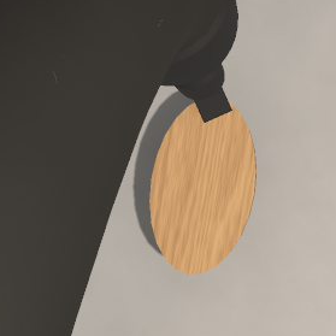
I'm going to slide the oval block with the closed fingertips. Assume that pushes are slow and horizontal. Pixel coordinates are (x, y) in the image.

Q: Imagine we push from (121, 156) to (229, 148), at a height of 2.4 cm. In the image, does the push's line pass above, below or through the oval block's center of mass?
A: Above it

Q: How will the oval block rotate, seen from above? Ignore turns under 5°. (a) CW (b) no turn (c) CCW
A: a
